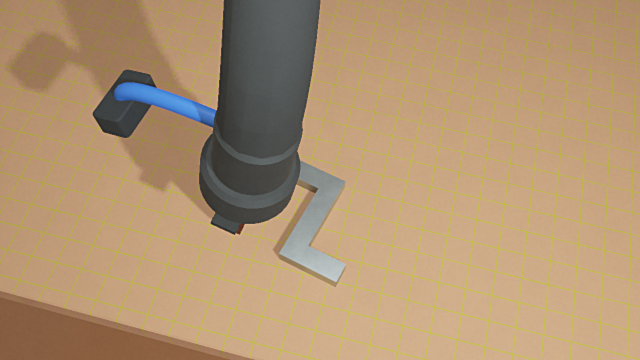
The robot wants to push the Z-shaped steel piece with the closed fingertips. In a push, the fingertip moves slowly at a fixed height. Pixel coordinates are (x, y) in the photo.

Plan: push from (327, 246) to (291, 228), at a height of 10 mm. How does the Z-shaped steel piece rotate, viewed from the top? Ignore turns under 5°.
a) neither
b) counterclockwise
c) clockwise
c
